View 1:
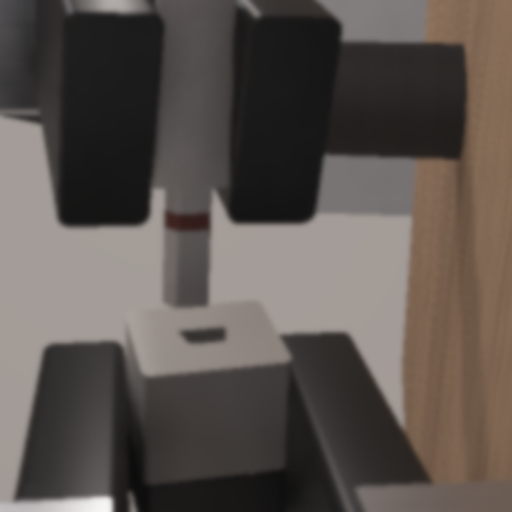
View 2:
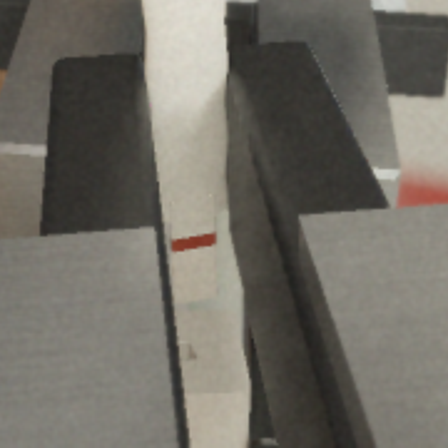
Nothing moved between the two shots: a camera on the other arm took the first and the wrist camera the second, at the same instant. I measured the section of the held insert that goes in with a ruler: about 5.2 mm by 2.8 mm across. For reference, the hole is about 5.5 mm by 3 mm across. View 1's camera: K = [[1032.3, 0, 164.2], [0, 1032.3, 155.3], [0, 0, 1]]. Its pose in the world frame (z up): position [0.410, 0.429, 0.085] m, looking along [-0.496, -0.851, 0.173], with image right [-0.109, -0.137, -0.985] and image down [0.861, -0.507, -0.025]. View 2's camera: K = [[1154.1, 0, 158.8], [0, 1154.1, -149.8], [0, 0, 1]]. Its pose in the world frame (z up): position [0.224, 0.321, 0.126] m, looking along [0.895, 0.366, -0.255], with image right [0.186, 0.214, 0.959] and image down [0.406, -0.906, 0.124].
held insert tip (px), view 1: (187,304)
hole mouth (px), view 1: (205,335)
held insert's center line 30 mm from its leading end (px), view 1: (196,27)
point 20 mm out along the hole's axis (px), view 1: (207,172)
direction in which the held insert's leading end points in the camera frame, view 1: [-0.03, 0.99, 0.15]
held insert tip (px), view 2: (193,292)
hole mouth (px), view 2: (172,350)
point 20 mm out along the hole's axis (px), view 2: (175,200)
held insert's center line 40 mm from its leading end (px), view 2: (184,13)
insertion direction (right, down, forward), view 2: [-0.01, 0.96, 0.27]
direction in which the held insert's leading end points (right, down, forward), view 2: [0.04, 0.89, 0.46]
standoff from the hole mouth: 5.8 mm
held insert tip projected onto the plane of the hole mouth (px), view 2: (192,334)
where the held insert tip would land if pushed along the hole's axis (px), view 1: (187,350)
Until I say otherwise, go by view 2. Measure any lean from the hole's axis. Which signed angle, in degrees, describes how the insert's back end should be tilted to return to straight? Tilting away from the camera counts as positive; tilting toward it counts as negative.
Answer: +12°
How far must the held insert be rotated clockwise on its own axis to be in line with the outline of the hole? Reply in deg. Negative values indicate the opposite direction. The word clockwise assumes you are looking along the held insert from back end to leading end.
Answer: 7
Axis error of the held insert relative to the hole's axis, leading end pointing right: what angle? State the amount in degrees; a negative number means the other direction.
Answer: 2
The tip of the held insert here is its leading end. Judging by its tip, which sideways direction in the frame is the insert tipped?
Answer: Right
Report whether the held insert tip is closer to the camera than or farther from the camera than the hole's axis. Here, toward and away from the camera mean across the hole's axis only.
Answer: farther
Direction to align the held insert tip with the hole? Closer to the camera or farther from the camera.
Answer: closer
